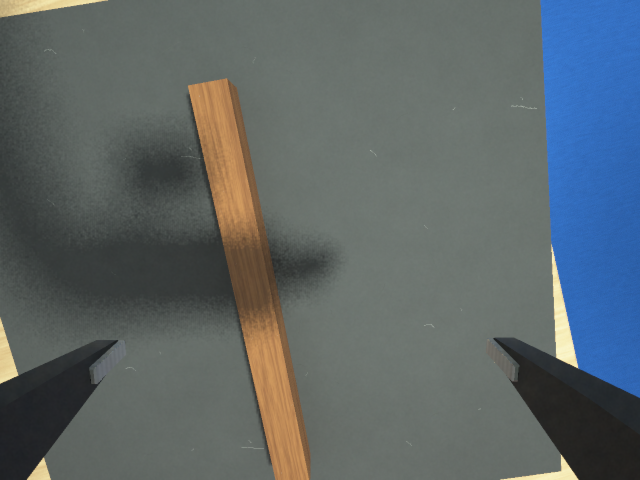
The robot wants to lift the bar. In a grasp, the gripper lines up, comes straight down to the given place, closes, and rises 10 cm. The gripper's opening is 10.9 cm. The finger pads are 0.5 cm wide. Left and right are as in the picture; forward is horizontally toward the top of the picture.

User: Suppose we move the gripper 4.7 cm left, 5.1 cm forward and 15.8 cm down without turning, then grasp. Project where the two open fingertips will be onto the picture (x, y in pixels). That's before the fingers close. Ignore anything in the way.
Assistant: (155, 167) and (322, 167)

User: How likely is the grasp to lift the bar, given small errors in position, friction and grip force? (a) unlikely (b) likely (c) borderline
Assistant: b

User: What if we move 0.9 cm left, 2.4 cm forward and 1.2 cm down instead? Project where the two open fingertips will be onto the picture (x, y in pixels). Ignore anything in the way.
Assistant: (108, 259) and (449, 258)

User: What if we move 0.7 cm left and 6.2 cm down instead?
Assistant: (172, 286) and (414, 285)

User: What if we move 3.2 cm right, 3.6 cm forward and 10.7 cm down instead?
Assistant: (268, 196) and (468, 196)
